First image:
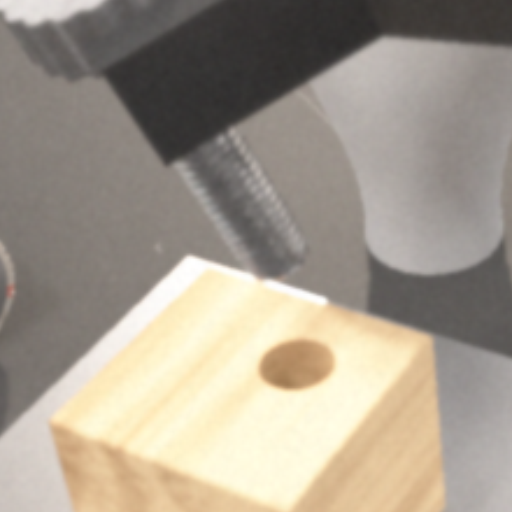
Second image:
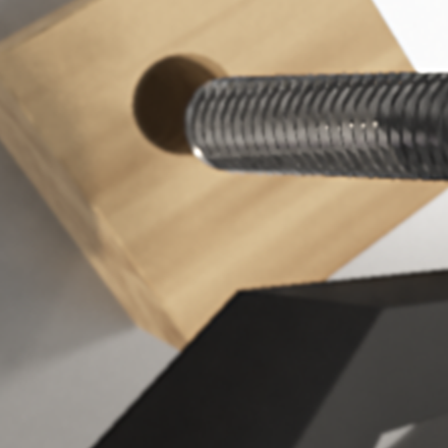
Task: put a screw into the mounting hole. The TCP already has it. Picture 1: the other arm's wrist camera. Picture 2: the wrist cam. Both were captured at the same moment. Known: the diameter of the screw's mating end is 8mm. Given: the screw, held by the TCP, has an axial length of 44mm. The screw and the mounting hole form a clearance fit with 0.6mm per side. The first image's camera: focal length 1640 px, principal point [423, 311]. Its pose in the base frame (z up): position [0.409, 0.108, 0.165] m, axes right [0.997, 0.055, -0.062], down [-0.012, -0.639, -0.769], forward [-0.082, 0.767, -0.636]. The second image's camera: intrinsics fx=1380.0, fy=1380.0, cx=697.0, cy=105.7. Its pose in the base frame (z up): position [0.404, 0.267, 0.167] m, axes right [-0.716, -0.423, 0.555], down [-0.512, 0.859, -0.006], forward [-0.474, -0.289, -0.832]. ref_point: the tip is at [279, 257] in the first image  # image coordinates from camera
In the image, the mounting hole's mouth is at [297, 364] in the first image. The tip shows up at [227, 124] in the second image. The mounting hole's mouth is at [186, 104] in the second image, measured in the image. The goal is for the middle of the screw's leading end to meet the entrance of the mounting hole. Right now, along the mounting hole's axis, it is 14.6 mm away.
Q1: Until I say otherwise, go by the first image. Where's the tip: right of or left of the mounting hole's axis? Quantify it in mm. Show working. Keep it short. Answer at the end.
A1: Tip at [279, 257], mounting hole at [297, 364]
Gap along the axis ≈ 14.6 mm
Pushed straight in, it lands at [293, 355]
Its miss has a component of 2.1 px left
Scale that way ≈ 8.53 px/mm
Offset = 2.1 / 8.53 = 0.2 mm
Answer: 0.2 mm left
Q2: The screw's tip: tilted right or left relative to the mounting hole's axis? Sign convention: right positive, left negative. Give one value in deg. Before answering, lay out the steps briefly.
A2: Tip at [279, 257]
30 mm back along its center line: [154, 65]
If it were straight, that would be at [243, 22]
The difference has a component of 94.7 px left
At about 10.05 px/mm, that's 94.7 / 10.05 = 9.4 mm
Its back end leans asin(9.4 / 30) = 18° that way, so its tip points right
Answer: +18
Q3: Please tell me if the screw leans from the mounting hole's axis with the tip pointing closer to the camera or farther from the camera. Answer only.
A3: farther
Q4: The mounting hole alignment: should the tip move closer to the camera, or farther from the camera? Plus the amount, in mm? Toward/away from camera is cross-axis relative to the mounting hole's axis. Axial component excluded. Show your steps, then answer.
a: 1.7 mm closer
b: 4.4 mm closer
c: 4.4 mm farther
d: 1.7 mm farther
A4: The first image: tip at [279, 257], mounting hole at [297, 364]
The second image: tip at [227, 124], mounting hole at [186, 104]
Let g be the gap along the axis, d the offset away from the first image's camera, and s the offset to the right in the first image
s ≈ -0.2 mm
In the first image it looks 12.1 mm out along the axis: 0.76 g + 0.65 d = 12.1
In the second image it looks 1.7 mm across the axis (down is positive): 0.94 d - 0.35 s = 1.7
Solving: g = 14.4 mm, d = 1.7 mm
Answer: a
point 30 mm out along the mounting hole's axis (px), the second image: [290, 101]
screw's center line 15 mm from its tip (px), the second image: [347, 125]
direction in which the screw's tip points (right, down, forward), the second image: [-0.80, 0.00, 0.60]
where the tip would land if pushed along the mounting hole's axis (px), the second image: [182, 123]
